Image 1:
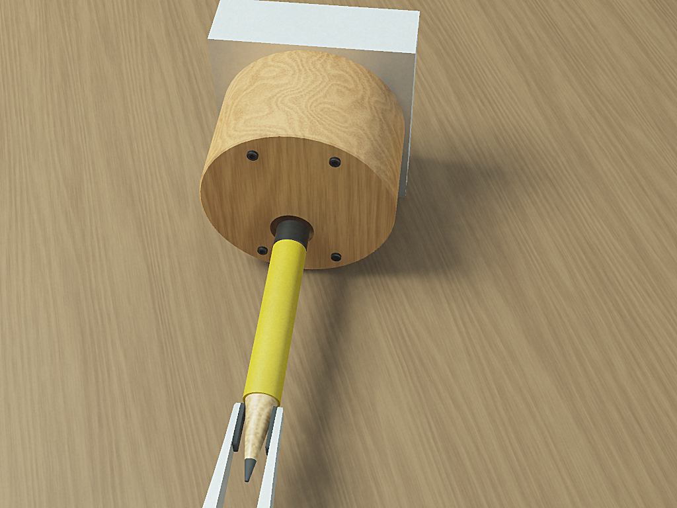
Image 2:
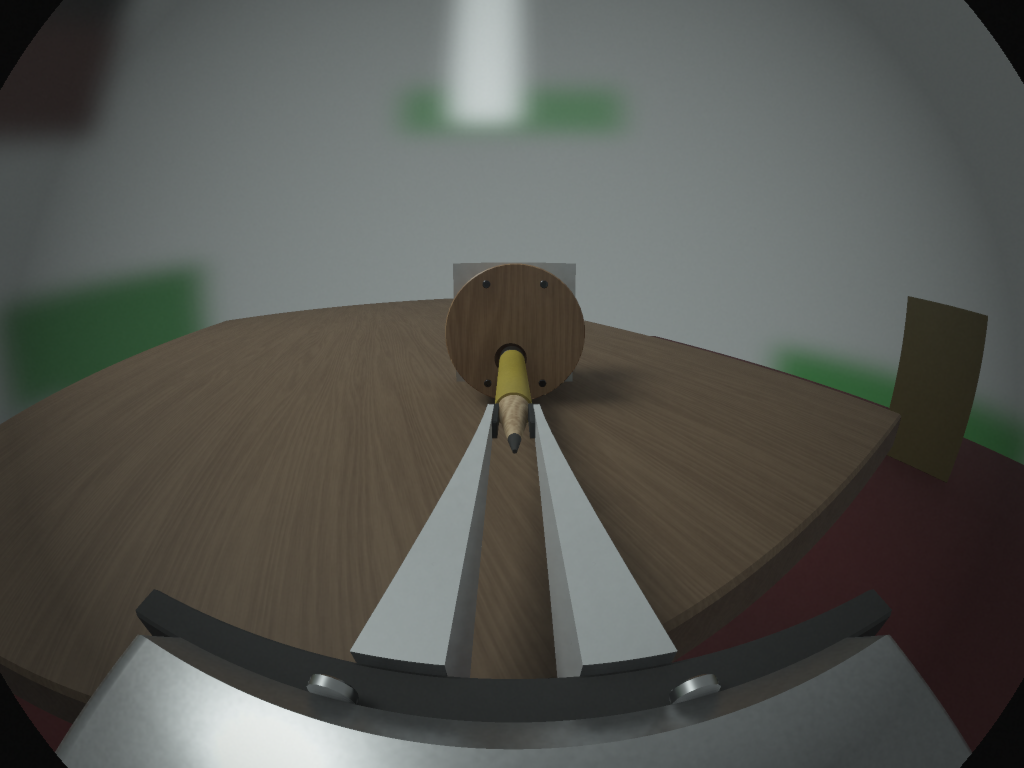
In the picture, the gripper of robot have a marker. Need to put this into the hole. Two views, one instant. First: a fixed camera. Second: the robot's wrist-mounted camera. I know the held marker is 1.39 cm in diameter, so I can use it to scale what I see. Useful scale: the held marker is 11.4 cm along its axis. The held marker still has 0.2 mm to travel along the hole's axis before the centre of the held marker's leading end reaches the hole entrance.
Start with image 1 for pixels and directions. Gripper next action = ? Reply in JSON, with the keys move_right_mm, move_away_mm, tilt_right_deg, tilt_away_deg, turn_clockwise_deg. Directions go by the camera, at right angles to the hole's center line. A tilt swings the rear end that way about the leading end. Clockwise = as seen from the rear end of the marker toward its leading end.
{"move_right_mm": -0.5, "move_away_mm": 1.1, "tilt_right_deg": 0, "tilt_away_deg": 0, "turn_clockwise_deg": 0}
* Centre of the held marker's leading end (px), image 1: (293, 229)
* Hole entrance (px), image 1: (292, 230)
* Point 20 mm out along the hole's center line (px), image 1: (284, 267)
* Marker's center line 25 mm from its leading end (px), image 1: (284, 276)
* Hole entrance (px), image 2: (510, 359)
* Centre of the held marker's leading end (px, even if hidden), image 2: (511, 357)
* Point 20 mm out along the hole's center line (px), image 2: (510, 367)
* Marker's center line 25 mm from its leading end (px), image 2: (512, 368)
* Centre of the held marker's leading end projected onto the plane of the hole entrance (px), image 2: (511, 357)
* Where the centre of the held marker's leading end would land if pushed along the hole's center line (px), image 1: (293, 228)

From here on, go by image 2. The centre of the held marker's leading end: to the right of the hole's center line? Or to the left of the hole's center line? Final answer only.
Right

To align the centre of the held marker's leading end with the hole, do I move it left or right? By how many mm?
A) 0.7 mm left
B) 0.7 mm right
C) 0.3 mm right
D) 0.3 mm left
A
